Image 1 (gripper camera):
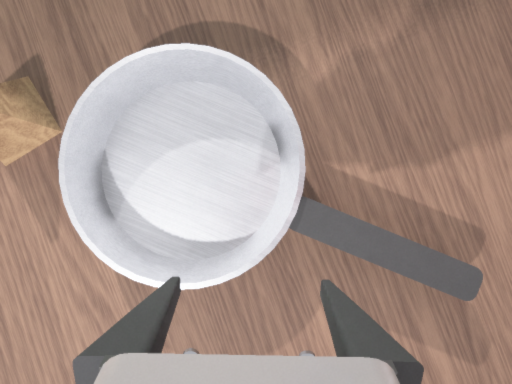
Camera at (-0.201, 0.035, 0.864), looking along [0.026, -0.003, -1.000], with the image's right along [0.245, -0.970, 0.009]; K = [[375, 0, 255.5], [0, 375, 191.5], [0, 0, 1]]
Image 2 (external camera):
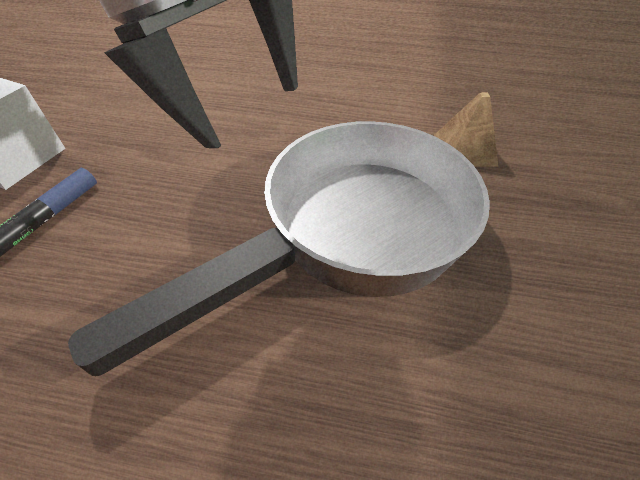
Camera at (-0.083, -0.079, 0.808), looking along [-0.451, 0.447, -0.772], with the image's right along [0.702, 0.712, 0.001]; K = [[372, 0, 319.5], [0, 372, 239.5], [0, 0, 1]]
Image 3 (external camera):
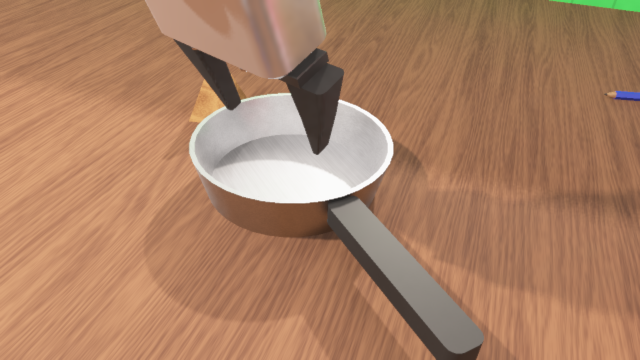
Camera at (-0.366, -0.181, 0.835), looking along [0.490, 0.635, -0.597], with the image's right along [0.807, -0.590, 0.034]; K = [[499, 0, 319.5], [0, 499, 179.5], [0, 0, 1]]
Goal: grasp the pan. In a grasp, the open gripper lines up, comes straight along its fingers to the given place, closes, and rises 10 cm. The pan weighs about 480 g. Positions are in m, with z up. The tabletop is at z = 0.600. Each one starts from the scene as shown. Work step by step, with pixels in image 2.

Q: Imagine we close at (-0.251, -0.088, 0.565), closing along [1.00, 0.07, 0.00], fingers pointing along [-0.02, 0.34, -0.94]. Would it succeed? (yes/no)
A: Open fingertips: (116, 309) and (166, 366)
Their height above the table: -0.035 m
Way in: a finger hits the pan at (73, 360).
Answer: no

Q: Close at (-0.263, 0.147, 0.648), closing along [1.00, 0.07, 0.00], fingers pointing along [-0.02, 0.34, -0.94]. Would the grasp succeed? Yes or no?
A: Open fingertips: (331, 81) and (393, 109)
Their height above the table: 0.048 m
Way in: clear.
Between the pads: nothing. They close 0.025 m to the side of it.
Answer: No
